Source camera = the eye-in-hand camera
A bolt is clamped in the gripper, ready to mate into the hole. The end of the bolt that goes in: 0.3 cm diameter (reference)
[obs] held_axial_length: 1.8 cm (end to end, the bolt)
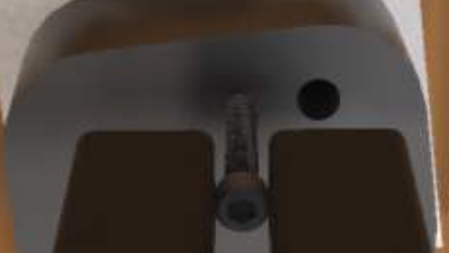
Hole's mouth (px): (318, 99)
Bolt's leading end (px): (241, 107)
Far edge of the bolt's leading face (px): (243, 121)
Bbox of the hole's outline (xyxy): [296, 78, 340, 120]
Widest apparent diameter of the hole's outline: 44 px
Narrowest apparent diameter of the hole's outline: 41 px
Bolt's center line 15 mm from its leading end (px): (241, 192)
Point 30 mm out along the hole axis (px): (350, 235)
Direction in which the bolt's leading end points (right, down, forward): [-0.01, -0.34, 0.94]
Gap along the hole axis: 1 mm
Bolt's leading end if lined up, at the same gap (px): (319, 104)
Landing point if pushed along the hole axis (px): (240, 102)
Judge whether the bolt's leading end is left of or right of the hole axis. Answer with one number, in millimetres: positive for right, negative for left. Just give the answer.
-7
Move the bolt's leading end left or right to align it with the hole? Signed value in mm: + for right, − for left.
7
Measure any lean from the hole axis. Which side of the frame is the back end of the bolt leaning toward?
Left
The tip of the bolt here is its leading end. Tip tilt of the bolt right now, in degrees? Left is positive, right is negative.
-3.2°
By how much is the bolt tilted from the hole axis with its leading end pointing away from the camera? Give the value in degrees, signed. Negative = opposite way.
-7.6
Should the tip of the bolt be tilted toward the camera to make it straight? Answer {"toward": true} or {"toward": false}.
{"toward": false}
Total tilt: 8.3 degrees
